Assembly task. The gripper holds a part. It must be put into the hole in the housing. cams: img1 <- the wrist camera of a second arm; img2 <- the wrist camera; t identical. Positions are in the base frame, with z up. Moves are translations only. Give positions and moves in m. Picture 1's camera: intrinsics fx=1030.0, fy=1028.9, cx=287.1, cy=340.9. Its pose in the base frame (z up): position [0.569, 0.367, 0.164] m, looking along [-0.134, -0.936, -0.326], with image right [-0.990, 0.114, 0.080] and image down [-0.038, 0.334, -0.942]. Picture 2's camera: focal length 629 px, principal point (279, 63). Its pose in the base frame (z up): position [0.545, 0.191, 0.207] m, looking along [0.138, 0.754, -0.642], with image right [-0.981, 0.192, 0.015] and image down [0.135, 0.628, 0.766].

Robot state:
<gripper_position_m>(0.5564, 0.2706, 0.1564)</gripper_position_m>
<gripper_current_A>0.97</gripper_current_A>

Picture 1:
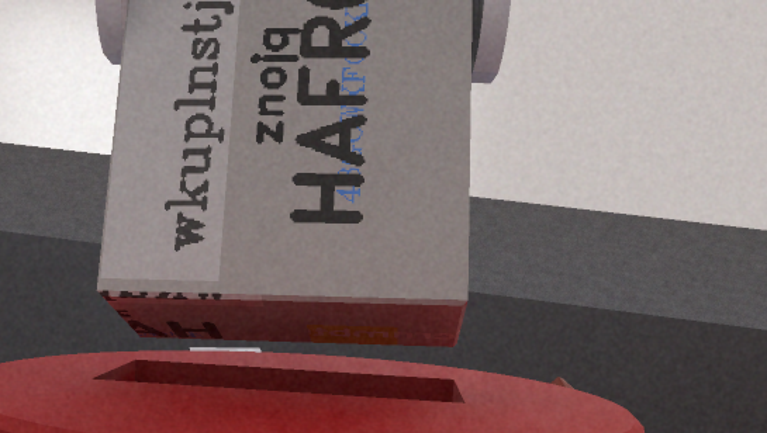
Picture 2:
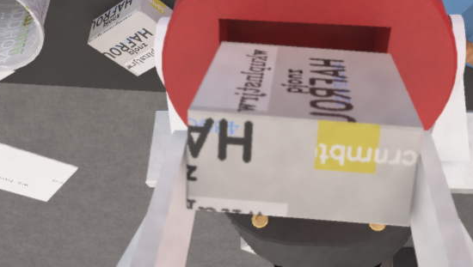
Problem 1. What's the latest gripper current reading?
0.97 A

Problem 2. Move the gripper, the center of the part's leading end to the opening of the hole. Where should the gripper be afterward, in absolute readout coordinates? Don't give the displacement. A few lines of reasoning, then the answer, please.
Now at (0.5564, 0.2706, 0.1564)
Move by (-0.0003, -0.0011, -0.0057)
x: 0.5564 - 0.0003 = 0.5561
y: 0.2706 - 0.0011 = 0.2695
z: 0.1564 - 0.0057 = 0.1507
So: (0.5561, 0.2695, 0.1507)
